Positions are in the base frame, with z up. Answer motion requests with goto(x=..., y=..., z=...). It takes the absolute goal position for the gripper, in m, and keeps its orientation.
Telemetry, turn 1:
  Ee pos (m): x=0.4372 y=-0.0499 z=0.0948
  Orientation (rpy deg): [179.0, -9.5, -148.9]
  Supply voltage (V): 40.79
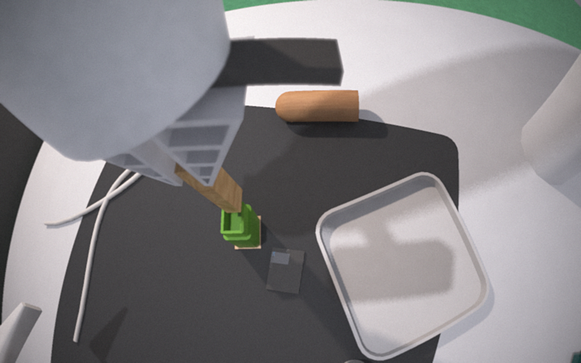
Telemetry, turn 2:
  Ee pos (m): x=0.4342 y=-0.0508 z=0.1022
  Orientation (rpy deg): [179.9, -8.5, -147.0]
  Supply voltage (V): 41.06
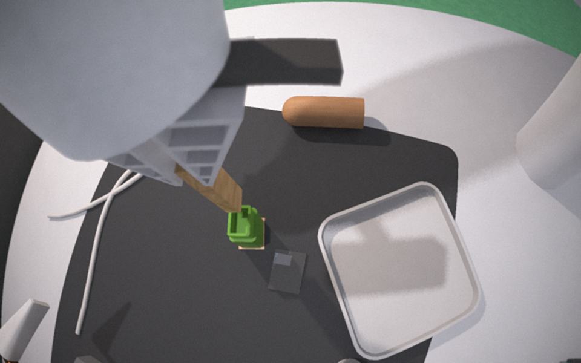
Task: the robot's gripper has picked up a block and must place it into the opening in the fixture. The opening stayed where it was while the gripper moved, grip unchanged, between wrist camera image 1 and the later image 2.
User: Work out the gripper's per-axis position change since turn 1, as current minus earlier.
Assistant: x=-0.0030 y=-0.0009 z=0.0074
